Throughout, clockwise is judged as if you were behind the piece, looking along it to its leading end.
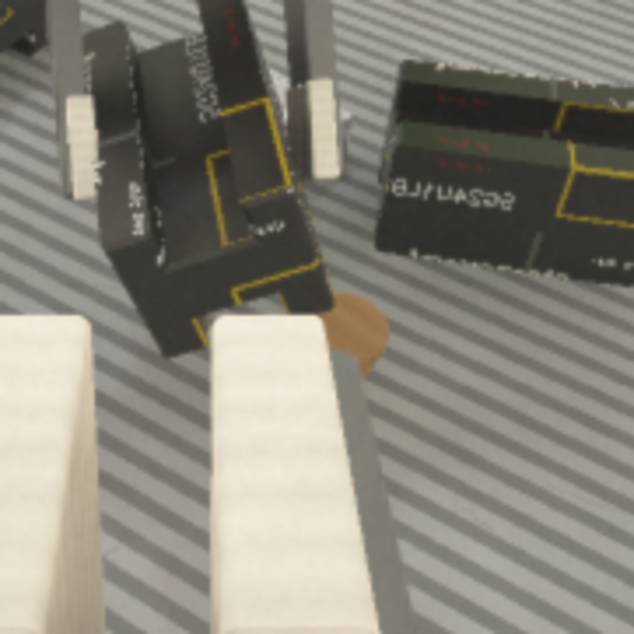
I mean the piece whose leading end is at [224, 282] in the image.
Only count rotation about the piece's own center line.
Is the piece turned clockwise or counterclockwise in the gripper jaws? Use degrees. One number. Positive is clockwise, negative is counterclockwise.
20

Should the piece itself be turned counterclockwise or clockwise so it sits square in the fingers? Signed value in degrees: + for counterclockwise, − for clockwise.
20
